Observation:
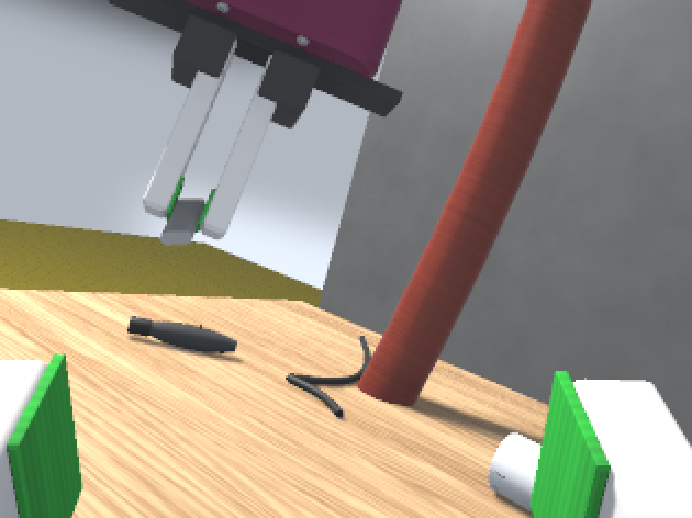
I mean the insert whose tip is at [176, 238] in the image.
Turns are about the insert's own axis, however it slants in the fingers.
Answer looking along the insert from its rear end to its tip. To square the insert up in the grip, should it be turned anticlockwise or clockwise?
Anticlockwise
